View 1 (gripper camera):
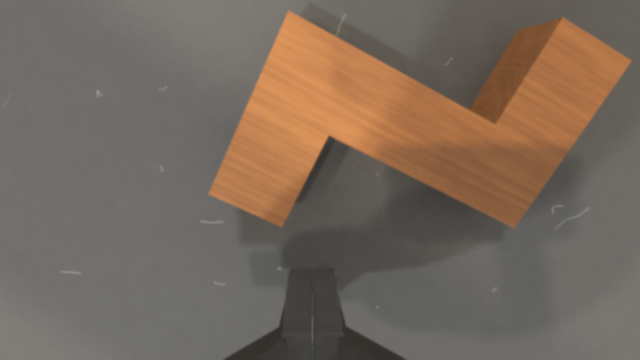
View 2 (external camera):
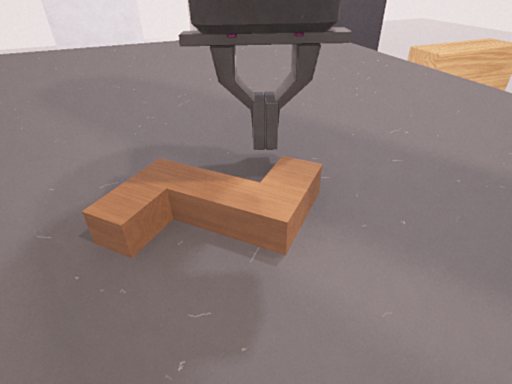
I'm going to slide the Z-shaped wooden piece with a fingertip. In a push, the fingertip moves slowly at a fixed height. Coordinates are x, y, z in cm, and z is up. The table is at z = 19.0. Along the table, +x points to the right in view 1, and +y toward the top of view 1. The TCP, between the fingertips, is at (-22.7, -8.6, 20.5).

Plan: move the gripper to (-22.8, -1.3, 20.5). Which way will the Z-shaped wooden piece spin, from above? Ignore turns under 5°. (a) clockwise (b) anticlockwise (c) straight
a

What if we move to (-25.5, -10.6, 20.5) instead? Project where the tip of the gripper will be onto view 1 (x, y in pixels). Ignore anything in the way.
(229, 350)
